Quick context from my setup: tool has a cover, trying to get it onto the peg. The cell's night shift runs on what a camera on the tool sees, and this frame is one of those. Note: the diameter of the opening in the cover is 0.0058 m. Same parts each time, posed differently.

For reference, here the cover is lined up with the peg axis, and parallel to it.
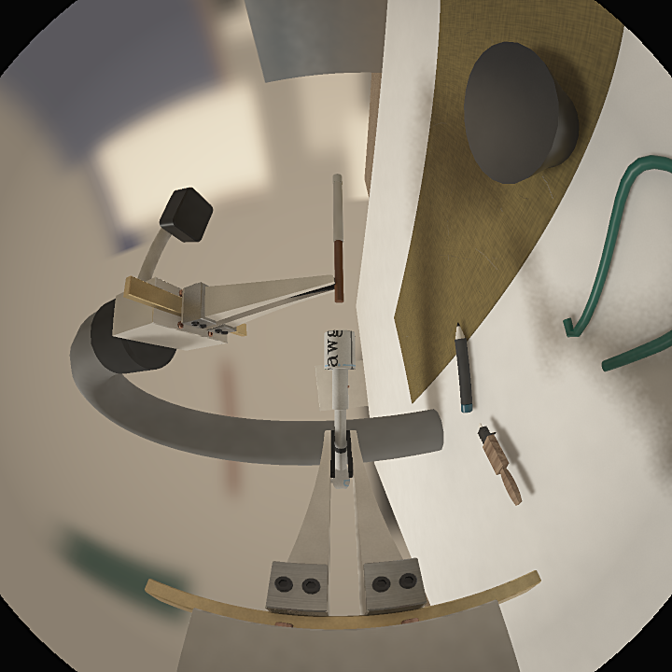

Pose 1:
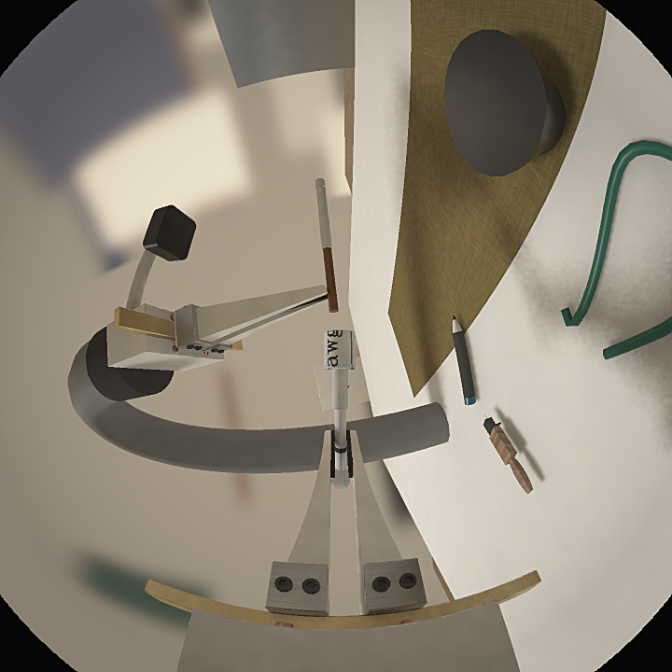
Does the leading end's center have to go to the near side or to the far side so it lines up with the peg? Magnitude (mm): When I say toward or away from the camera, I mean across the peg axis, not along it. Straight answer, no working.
Near side, 1.3 mm
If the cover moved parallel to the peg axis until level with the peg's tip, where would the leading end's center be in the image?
(337, 311)
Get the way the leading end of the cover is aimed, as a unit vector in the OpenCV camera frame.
[-0.01, -0.98, 0.19]
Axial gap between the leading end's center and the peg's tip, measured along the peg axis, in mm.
12.6 mm

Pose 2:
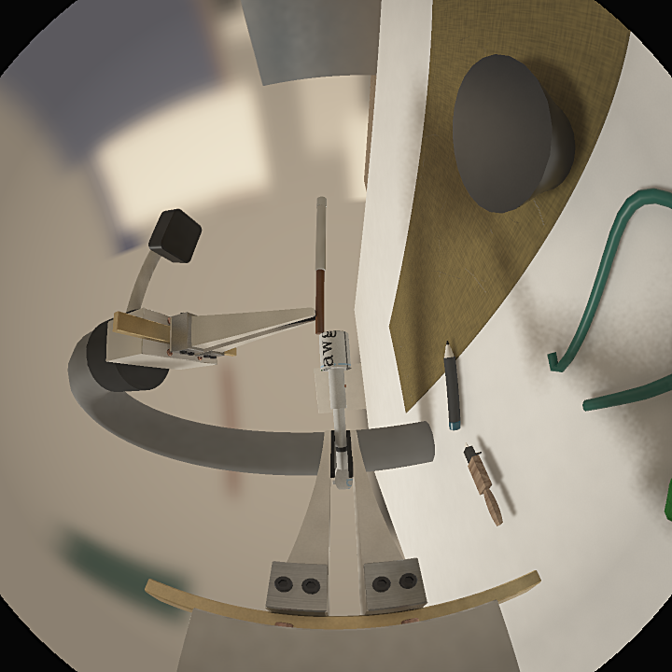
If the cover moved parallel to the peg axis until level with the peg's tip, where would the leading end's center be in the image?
(333, 333)
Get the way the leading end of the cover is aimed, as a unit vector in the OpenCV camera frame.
[-0.07, -0.96, 0.27]
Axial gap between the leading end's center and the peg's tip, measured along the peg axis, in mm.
1.0 mm

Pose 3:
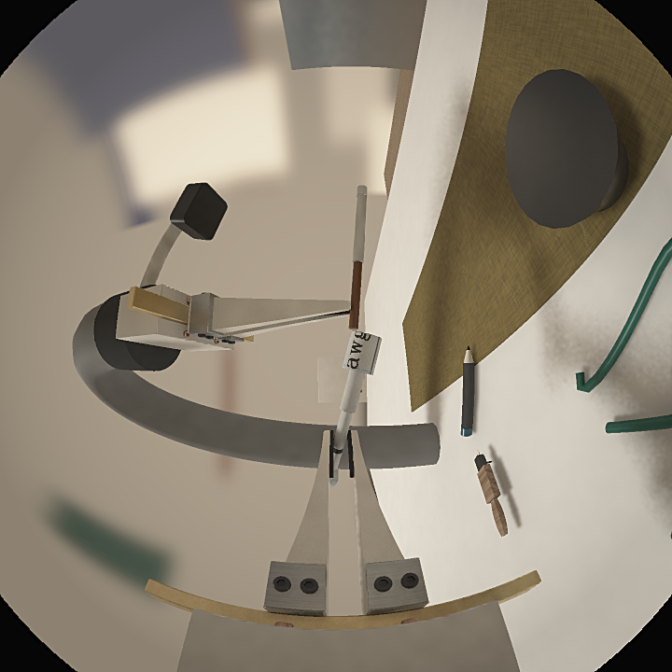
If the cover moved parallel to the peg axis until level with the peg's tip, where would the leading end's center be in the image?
(367, 329)
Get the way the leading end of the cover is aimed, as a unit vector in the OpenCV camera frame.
[0.25, -0.96, 0.09]
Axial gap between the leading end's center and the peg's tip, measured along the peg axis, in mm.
3.4 mm
